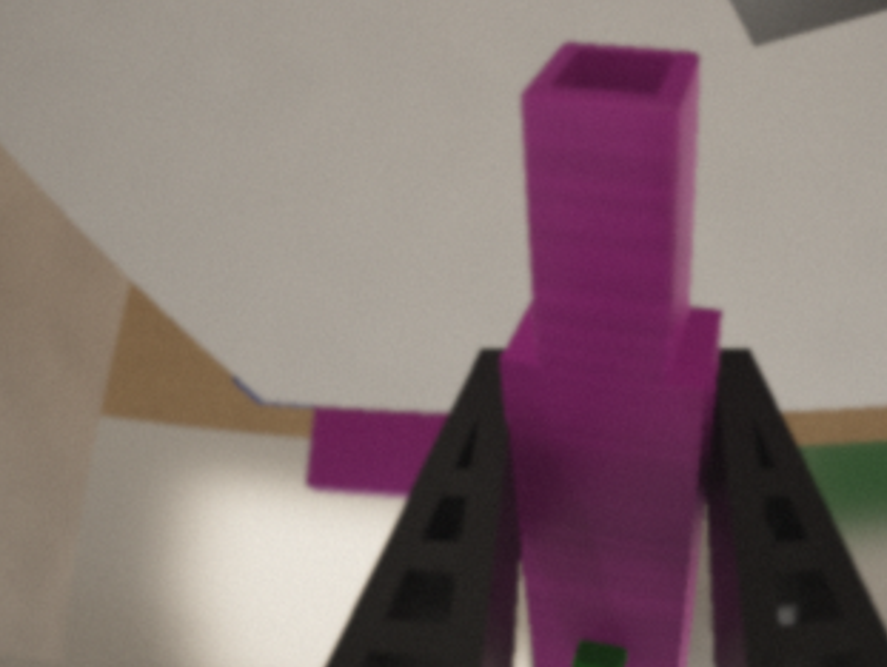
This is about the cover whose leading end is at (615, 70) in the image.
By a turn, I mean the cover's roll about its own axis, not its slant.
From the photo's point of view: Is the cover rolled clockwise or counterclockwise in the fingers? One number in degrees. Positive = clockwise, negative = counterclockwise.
13
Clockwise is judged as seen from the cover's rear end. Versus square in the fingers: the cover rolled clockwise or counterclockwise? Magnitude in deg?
13 degrees counterclockwise
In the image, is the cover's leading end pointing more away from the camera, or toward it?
toward
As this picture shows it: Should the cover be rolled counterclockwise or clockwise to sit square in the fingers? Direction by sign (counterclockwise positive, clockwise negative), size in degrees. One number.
13
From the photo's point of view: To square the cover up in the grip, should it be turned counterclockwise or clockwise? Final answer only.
counterclockwise
